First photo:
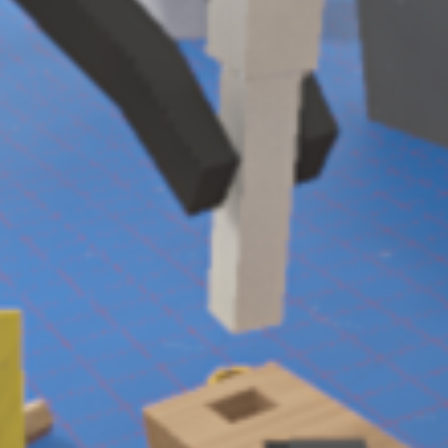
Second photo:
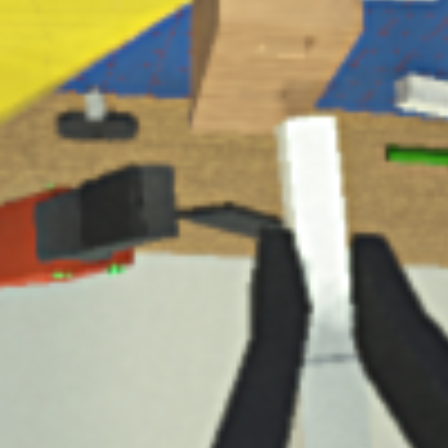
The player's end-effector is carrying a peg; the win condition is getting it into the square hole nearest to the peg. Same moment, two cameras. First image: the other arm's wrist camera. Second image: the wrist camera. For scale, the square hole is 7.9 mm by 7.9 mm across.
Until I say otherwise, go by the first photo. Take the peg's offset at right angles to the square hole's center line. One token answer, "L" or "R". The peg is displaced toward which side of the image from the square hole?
R
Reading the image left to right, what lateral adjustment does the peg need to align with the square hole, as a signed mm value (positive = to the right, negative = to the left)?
-1.9 mm
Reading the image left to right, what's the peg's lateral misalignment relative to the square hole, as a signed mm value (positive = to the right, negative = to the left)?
+1.9 mm
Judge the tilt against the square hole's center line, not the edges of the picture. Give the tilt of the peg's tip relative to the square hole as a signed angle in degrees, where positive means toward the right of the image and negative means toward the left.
-10.0°
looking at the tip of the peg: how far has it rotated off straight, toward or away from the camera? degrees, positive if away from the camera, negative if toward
+4.7°
